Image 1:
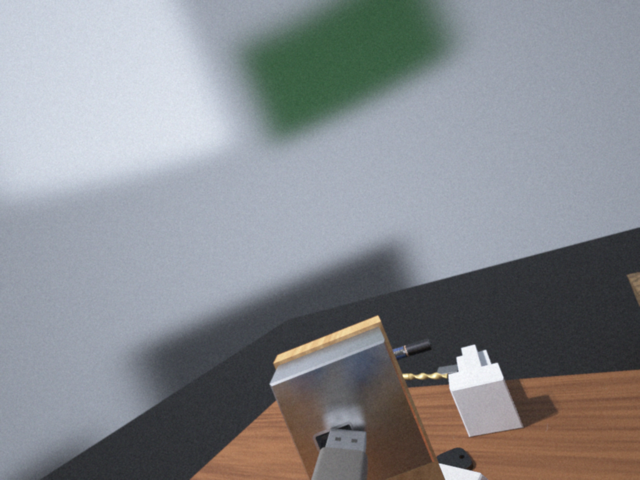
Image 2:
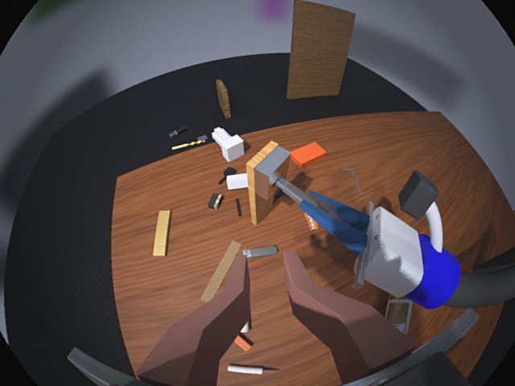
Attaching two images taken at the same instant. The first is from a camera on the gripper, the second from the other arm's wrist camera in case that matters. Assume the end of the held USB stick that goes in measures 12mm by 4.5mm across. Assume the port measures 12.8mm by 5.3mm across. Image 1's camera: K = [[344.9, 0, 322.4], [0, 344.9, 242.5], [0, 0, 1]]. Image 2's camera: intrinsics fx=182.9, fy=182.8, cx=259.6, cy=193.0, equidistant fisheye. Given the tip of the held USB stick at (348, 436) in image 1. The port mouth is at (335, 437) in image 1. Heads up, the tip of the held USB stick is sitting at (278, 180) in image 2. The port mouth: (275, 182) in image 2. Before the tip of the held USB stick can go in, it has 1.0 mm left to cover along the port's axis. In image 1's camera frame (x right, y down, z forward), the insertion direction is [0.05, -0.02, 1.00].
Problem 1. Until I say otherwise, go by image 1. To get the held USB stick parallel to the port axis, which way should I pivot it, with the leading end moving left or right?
left

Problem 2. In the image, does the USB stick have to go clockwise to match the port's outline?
No.

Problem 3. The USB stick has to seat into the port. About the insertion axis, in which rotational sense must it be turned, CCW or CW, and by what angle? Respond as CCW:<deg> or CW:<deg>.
CCW:21.4

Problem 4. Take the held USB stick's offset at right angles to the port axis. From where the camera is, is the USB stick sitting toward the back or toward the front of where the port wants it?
front

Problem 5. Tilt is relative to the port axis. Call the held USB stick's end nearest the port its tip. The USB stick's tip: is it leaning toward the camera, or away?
toward

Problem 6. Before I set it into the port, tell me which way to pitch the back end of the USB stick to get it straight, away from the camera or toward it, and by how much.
Toward the camera by 1.9°

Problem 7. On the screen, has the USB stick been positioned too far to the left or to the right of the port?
It has been positioned too far to the right.
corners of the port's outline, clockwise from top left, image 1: (314, 436), (349, 423), (355, 438), (320, 451)
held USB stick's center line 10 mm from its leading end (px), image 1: (344, 455)
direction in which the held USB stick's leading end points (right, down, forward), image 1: [0.19, -0.05, 0.98]
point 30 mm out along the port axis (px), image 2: (298, 196)
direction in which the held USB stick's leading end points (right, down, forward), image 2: [-0.70, -0.58, 0.41]
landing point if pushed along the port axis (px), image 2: (277, 180)
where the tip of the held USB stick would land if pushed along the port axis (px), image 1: (348, 434)

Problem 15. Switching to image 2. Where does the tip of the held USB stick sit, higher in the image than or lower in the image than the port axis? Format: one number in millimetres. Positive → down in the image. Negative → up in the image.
-3.5

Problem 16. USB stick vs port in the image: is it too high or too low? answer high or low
high
